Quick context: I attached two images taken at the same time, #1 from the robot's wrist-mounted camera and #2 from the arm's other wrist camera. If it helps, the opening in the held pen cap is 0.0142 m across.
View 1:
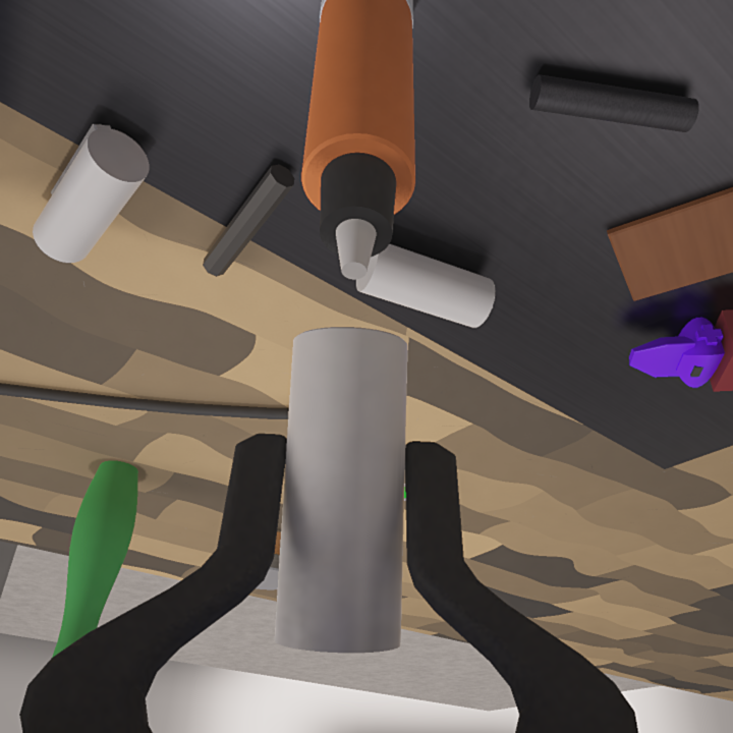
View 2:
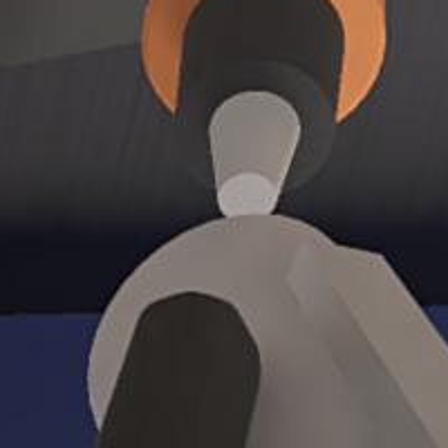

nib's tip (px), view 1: (354, 270)
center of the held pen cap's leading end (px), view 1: (350, 342)
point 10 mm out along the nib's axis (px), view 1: (351, 318)
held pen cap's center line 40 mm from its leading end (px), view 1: (338, 621)
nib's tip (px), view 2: (247, 198)
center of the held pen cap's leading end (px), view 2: (228, 344)
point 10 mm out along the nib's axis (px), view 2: (237, 292)
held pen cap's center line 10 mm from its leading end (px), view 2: (273, 435)
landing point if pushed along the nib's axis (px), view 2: (245, 198)
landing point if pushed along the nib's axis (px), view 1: (354, 270)

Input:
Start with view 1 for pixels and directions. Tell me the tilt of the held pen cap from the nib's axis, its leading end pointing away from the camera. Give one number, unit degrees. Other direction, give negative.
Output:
-21

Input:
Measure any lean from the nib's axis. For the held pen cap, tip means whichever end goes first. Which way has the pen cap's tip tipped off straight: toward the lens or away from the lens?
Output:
Toward the lens, by 21°.
